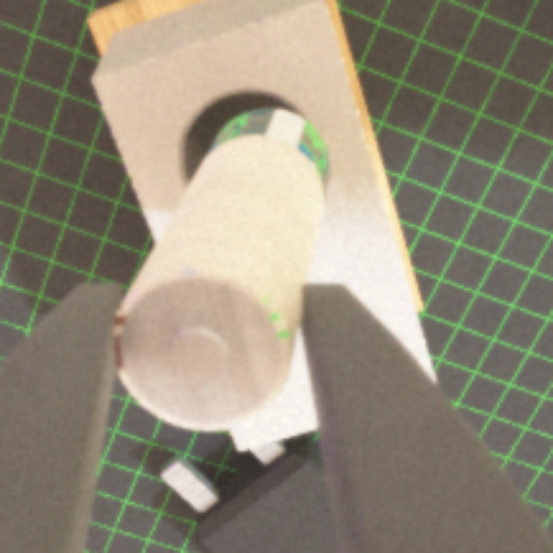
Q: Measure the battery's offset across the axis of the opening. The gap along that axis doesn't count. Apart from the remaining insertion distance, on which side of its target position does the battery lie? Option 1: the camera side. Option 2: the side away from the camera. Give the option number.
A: 2
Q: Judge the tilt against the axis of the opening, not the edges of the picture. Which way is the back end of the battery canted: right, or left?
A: It's canted left.
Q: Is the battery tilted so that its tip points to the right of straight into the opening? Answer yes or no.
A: yes
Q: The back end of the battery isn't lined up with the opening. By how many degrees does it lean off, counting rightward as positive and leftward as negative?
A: -9°
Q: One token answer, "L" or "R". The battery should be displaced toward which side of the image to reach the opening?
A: L
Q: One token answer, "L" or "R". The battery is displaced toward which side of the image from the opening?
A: R
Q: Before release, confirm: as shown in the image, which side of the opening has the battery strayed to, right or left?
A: Right
